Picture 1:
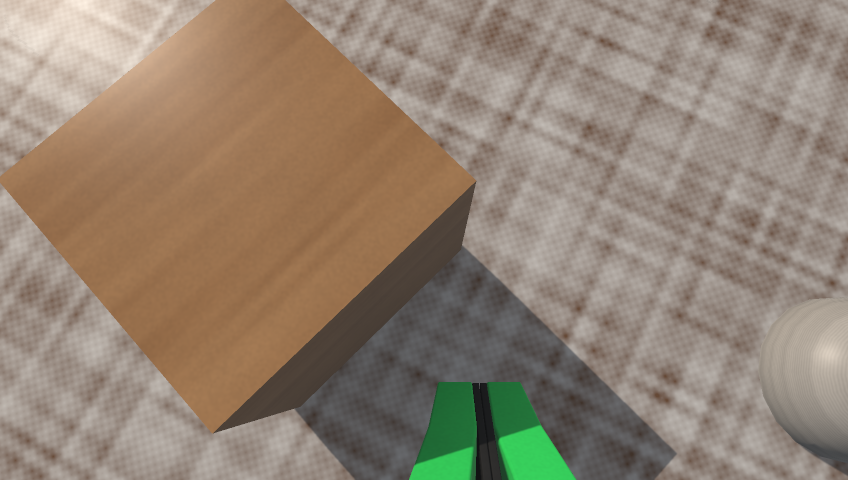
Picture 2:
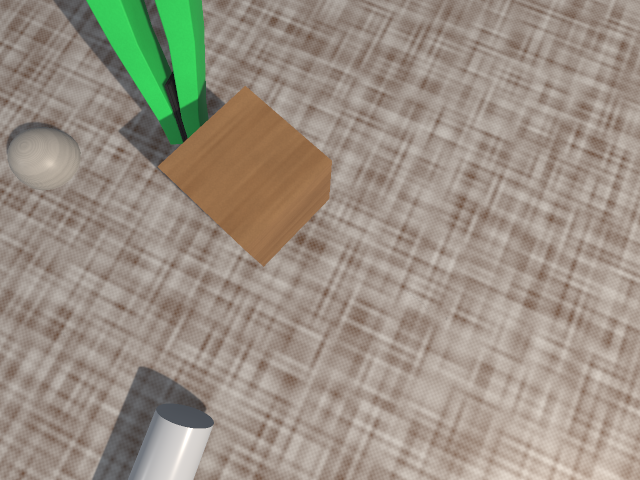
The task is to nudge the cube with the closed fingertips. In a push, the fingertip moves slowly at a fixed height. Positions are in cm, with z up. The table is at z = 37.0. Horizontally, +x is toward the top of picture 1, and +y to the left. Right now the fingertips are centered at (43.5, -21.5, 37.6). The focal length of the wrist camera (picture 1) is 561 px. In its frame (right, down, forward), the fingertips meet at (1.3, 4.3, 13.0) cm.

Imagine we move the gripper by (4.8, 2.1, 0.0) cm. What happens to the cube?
It slides, and turns counterclockwise by about 25° (seen from above).

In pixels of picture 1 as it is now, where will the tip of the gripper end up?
(391, 224)
